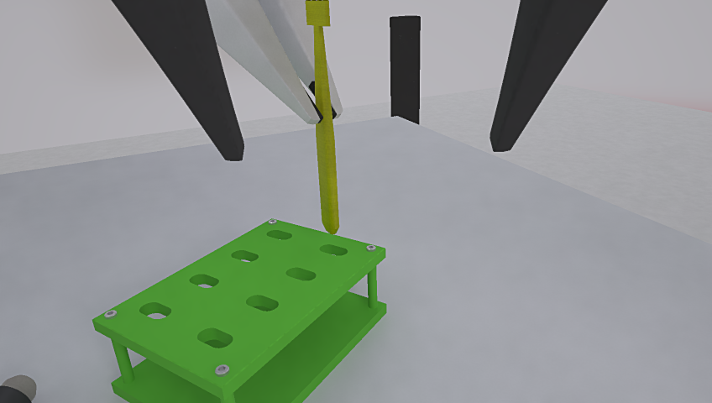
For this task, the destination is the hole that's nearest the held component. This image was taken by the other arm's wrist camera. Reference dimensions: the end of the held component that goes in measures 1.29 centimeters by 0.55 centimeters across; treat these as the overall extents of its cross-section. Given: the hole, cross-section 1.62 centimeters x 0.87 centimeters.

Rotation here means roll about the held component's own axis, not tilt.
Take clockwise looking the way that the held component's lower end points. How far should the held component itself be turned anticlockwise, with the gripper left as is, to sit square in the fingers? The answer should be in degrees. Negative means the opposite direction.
+14
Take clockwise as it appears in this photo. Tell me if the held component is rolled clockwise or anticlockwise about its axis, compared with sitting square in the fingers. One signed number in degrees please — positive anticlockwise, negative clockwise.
-14
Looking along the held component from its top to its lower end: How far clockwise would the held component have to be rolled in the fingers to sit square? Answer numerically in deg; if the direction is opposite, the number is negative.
-14
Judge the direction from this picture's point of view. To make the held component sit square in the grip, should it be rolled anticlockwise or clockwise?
anticlockwise
